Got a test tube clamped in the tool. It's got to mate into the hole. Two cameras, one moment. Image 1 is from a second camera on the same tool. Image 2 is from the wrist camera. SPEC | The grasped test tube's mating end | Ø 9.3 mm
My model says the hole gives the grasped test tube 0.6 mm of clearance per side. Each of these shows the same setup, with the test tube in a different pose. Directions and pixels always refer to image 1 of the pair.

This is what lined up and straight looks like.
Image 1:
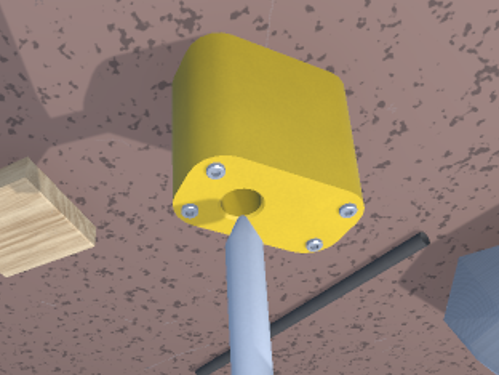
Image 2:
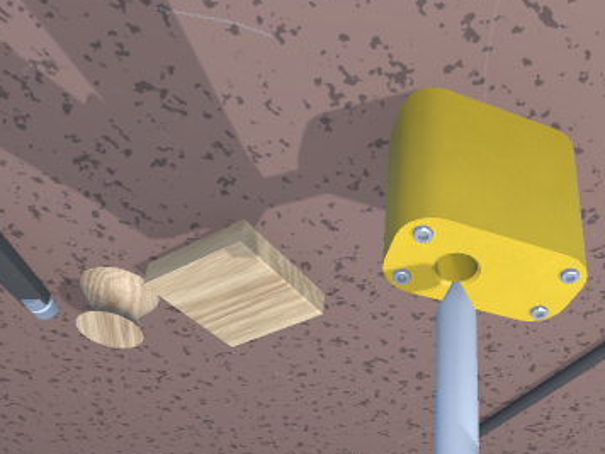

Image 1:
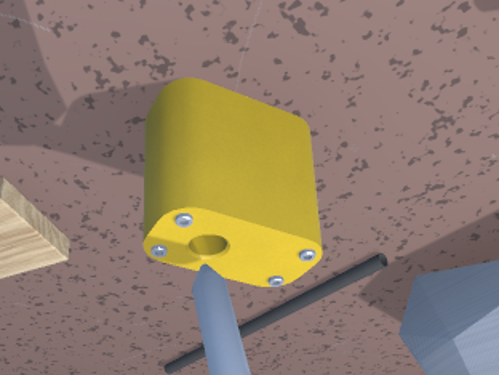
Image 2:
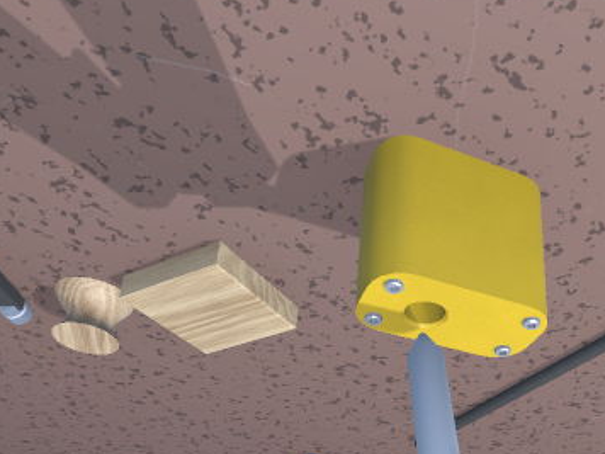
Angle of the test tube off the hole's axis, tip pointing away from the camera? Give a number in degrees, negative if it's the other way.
18.7
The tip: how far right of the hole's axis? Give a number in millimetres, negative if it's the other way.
-1.0
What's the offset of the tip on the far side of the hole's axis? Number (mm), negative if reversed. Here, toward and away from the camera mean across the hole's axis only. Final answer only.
4.9
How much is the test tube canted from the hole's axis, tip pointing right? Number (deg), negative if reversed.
-7.9
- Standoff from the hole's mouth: 3.1 mm
